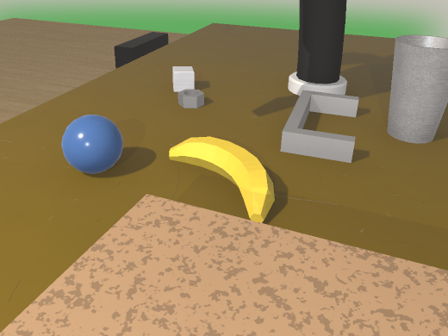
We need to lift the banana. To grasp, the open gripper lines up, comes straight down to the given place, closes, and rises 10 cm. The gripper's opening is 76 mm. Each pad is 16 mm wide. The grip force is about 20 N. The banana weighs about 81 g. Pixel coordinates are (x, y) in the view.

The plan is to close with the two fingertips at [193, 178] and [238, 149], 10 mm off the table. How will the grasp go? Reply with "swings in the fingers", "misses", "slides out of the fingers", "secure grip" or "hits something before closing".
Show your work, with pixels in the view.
Way in: clear.
The fingers overlap it by 19 mm from their tips.
Width at the pads: 34 mm
Once gripped, the pads press on it about 5° from head-on.
Weight: about 81 g
Center of mass: [230, 167], 21 mm horizontally from the middle of where it's gripped
The pads can hold that.
Answer: secure grip
